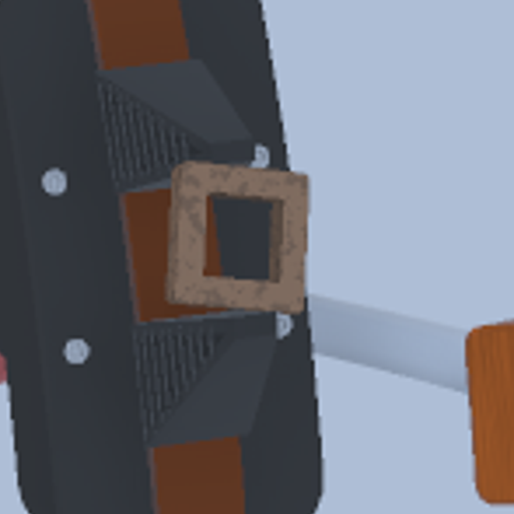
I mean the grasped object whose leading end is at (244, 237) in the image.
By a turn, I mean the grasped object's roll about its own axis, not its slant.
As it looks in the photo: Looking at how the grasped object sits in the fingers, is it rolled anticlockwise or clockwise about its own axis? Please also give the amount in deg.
clockwise, 11.6°
